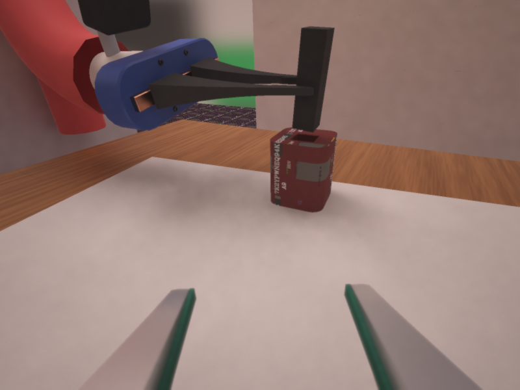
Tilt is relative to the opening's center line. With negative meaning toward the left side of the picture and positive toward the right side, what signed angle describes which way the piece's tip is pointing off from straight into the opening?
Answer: -4°
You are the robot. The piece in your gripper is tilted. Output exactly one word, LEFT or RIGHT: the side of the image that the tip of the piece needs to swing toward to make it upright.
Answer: RIGHT
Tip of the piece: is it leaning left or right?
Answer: Left.
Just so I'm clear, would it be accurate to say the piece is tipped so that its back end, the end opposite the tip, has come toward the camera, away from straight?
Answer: Yes
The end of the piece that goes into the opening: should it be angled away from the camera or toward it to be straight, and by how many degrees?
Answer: Toward the camera, 7°
